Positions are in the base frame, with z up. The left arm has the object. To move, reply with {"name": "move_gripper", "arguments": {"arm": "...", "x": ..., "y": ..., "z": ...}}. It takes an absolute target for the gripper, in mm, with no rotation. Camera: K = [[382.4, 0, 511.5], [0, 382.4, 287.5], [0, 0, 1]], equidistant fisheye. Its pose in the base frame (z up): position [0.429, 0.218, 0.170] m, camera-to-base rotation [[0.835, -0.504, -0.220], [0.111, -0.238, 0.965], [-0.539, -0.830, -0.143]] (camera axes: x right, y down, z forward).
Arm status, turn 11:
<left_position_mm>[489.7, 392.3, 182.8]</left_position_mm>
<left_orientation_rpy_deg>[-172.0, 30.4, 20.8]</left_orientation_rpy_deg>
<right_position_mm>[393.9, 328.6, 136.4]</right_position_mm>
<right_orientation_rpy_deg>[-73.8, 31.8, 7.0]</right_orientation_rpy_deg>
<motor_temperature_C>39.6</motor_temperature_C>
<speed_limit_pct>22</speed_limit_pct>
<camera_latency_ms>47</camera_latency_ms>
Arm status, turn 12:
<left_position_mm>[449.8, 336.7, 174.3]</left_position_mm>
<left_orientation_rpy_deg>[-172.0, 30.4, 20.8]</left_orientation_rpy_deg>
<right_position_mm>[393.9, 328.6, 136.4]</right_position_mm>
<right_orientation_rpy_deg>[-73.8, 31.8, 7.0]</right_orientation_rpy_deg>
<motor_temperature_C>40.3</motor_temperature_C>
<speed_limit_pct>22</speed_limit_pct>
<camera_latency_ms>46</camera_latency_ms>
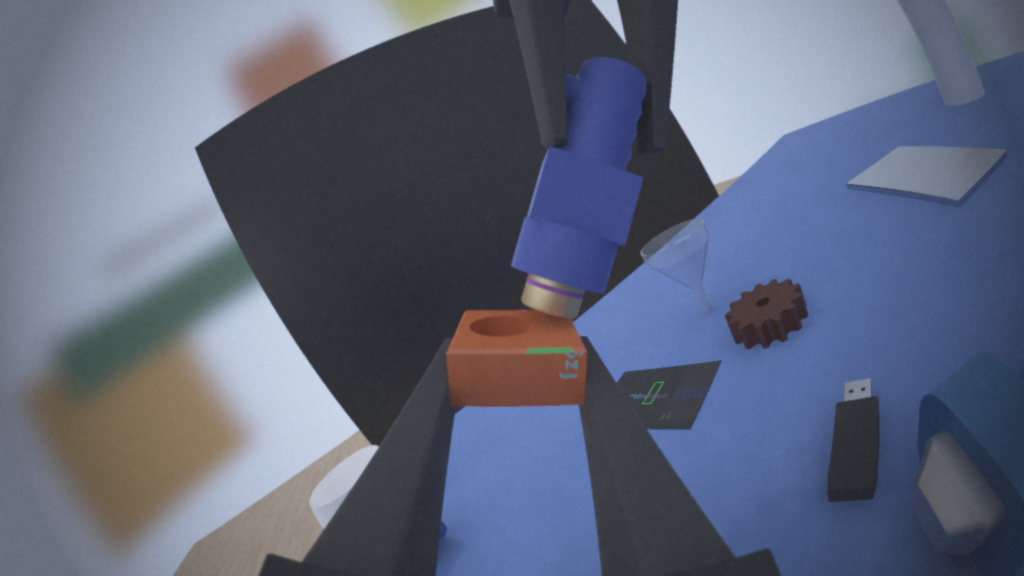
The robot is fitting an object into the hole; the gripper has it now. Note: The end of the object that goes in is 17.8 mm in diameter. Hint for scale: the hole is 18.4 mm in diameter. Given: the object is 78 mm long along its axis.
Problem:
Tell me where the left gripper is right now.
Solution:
[449.8, 336.7, 174.3]

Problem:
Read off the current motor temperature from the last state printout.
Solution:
40.3 C

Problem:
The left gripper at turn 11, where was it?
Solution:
[489.7, 392.3, 182.8]

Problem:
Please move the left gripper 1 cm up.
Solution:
{"name": "move_gripper", "arguments": {"arm": "left", "x": 449.8, "y": 336.7, "z": 184.3}}

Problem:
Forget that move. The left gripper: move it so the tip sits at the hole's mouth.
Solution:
{"name": "move_gripper", "arguments": {"arm": "left", "x": 436.9, "y": 328.4, "z": 179.3}}
